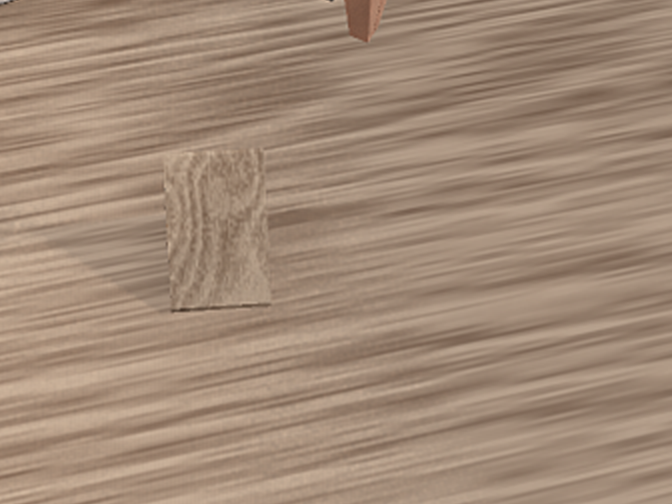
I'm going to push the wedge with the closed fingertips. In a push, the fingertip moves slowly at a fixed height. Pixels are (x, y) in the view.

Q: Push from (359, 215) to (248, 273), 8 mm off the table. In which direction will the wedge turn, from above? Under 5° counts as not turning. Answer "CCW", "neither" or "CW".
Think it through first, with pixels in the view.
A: In the view, it goes mostly left.
The center of mass is at (215, 225). Projected to the push's height, it's at (215, 235).
The push's line passes below the center of mass.
Pushing left, below the center of mass, turns it clockwise.
Answer: CW
